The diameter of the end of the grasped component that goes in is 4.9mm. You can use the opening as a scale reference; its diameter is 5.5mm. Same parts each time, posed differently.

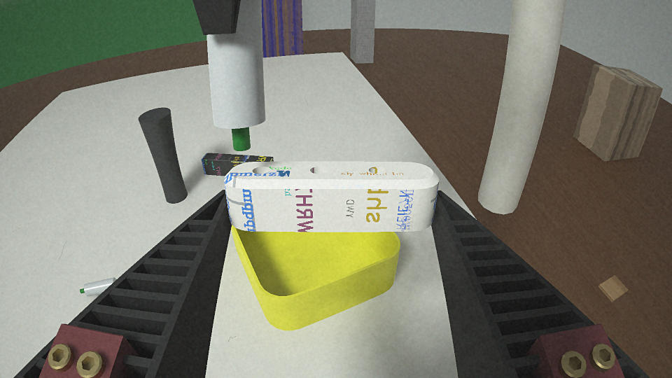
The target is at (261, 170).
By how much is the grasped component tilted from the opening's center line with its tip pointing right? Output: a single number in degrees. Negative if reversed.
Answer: 0
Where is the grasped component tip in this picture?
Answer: (242, 148)
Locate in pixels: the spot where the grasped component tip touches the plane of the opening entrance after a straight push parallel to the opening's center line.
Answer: (244, 176)
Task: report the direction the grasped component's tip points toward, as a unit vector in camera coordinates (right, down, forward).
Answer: [-0.01, 0.90, 0.44]

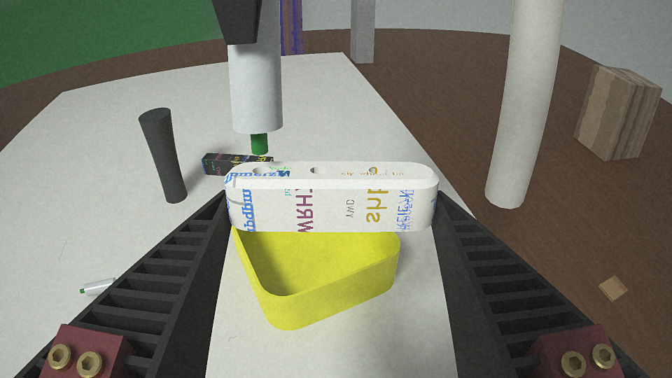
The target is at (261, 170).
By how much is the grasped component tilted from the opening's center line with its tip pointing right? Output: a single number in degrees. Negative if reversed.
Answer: 0
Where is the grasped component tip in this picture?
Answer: (260, 152)
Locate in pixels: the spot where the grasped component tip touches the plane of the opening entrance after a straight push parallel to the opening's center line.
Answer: (261, 170)
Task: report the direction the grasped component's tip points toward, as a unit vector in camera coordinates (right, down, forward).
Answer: [-0.01, 0.90, 0.44]

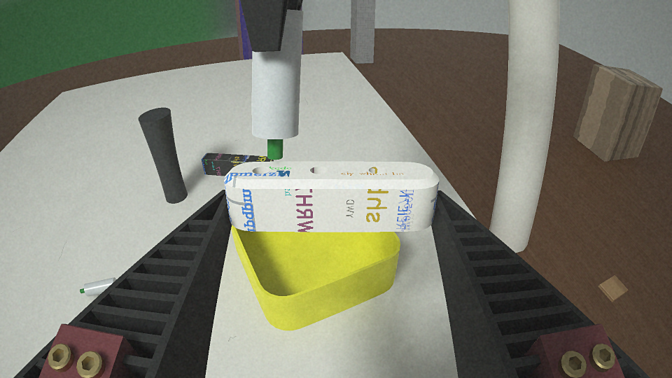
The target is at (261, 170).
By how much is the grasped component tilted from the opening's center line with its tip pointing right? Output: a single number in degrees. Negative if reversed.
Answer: -3
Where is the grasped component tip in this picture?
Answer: (275, 157)
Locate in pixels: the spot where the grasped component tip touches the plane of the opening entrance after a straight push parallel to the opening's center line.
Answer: (275, 161)
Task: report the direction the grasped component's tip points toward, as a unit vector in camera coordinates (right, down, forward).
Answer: [-0.06, 0.91, 0.40]

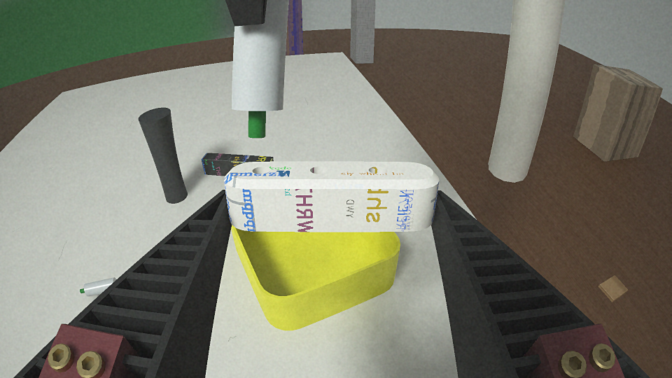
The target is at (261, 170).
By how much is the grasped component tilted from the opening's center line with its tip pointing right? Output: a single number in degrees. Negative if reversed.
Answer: -5
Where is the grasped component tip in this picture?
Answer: (256, 137)
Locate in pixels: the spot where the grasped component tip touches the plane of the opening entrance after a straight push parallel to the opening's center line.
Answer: (259, 174)
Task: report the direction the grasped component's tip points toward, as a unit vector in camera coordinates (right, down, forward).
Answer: [-0.06, 0.96, 0.29]

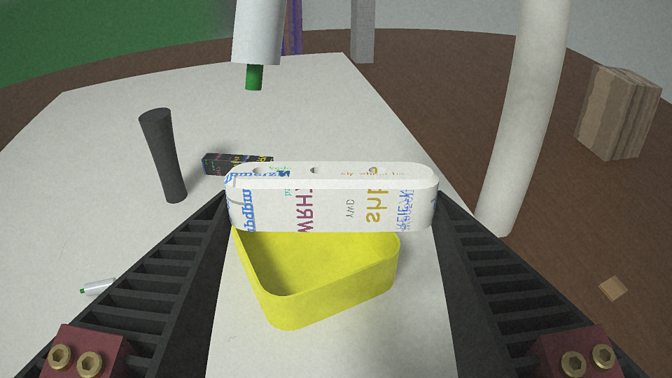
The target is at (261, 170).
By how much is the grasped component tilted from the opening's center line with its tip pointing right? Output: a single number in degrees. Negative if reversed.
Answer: -7
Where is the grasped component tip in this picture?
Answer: (253, 89)
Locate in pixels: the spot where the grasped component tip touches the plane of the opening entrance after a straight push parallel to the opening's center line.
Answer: (258, 162)
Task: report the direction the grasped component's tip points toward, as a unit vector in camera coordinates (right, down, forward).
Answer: [-0.12, 0.92, 0.36]

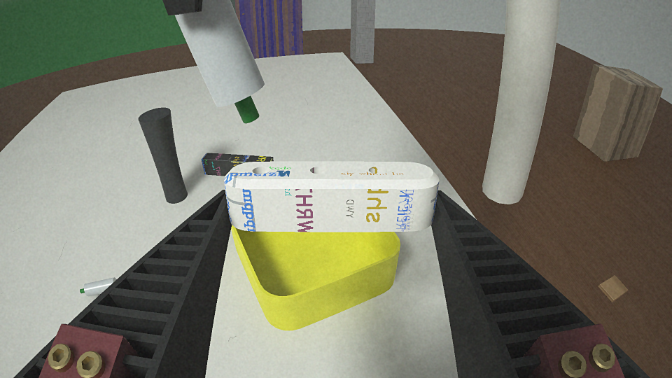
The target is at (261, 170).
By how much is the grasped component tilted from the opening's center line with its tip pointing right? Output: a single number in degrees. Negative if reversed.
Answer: +19
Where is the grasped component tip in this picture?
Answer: (251, 119)
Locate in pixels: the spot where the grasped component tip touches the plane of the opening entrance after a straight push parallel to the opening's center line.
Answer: (255, 174)
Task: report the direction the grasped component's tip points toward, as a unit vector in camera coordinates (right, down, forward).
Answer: [0.30, 0.79, 0.54]

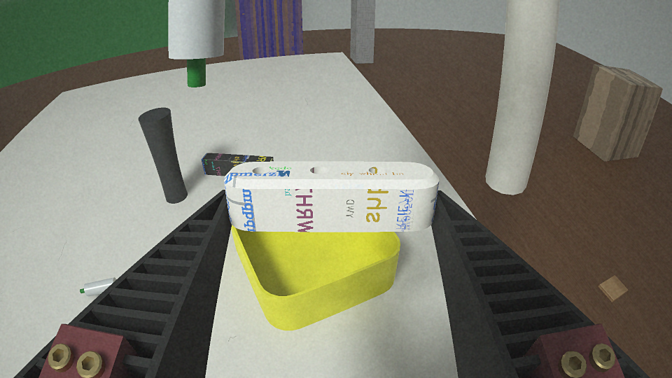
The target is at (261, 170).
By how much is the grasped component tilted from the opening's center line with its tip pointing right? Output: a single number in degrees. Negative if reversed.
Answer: -4
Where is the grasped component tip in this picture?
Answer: (196, 85)
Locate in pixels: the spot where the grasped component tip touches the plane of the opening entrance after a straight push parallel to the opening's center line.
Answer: (208, 182)
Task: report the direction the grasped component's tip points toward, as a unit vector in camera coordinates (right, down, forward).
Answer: [-0.08, 0.89, 0.45]
